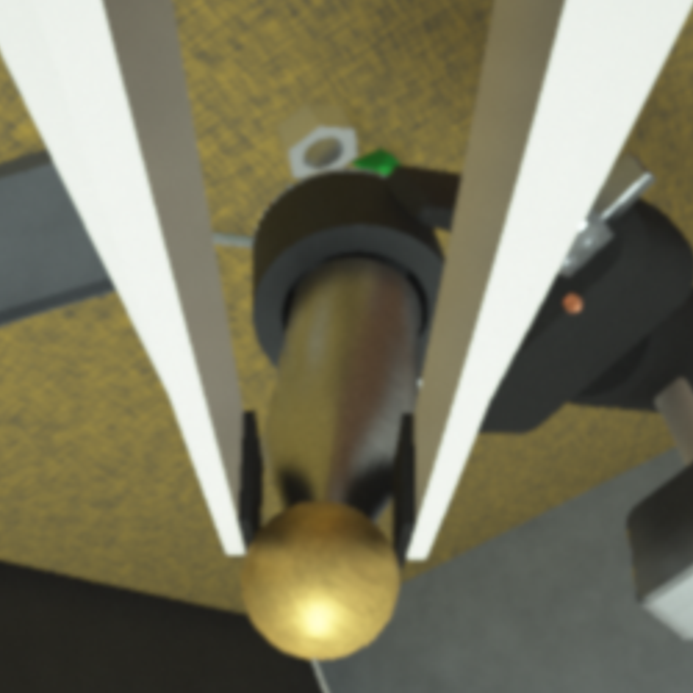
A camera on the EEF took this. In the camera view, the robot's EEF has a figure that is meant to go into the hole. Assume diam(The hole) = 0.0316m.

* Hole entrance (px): (355, 315)
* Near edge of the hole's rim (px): (344, 252)
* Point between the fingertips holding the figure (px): (327, 517)
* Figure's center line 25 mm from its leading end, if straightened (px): (368, 383)
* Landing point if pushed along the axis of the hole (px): (355, 305)
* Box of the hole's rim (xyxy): [281, 251, 428, 373]
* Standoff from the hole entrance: 2.2 mm
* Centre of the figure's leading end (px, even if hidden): (356, 311)
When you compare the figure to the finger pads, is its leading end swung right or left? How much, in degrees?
5° right
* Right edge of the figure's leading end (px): (418, 307)
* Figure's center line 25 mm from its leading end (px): (347, 383)
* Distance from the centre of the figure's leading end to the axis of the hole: 2.4 mm
